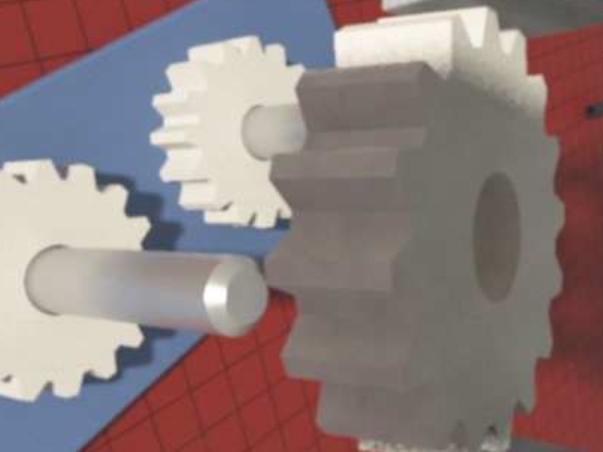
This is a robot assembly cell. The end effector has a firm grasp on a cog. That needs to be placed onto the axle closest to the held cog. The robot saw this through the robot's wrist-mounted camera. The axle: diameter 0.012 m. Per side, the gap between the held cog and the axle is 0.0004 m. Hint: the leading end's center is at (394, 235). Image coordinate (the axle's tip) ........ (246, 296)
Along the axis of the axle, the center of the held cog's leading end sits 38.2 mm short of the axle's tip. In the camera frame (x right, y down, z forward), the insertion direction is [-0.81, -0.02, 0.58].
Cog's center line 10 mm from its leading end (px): (484, 237)
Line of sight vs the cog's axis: 61°
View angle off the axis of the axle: 42°
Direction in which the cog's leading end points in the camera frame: [-0.89, -0.02, 0.45]
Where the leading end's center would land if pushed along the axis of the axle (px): (163, 230)
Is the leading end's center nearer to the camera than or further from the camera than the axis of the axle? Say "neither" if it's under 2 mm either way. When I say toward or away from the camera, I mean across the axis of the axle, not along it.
Nearer
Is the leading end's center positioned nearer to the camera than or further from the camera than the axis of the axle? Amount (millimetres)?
Nearer, 15.1 mm
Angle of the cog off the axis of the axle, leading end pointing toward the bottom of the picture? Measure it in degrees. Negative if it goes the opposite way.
1
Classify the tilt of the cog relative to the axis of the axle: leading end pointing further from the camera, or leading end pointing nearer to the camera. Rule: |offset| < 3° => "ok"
Nearer
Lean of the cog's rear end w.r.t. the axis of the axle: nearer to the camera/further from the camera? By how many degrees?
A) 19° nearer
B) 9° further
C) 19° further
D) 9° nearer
B
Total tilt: 9°
